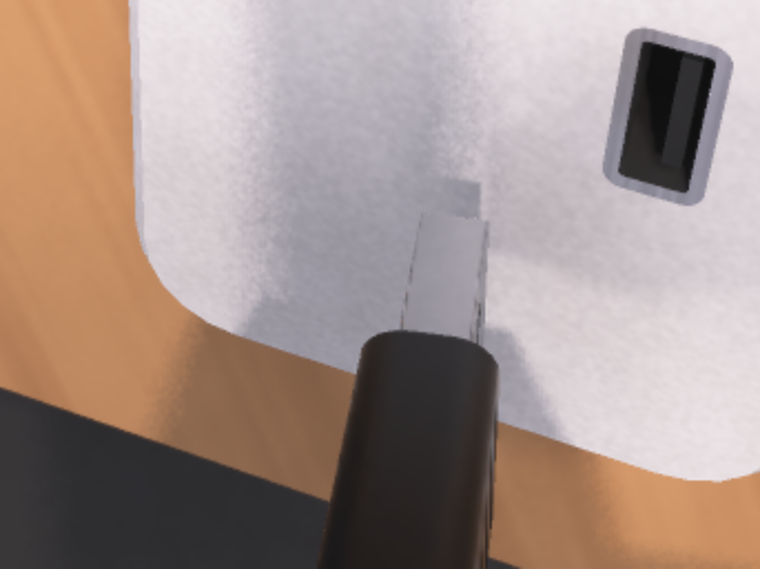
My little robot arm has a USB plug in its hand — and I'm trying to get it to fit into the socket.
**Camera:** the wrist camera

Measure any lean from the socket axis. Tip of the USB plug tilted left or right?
Left
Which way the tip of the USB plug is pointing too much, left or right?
It points too much to the left.
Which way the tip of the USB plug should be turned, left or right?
It should be turned to the right.
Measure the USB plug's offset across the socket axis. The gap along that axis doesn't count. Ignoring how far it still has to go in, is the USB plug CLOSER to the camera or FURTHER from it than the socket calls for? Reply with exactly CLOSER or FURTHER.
FURTHER
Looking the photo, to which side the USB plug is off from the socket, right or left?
Left
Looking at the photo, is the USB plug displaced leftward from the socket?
Yes
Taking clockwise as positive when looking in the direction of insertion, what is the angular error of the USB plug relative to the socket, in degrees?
-4°
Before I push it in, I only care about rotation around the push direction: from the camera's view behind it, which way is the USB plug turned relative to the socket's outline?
Counterclockwise
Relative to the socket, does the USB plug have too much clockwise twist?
No.
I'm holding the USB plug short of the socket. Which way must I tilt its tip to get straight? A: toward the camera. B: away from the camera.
A
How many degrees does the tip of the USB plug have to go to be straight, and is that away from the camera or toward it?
3°, toward the camera
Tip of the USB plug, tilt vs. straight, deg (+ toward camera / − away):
-3°
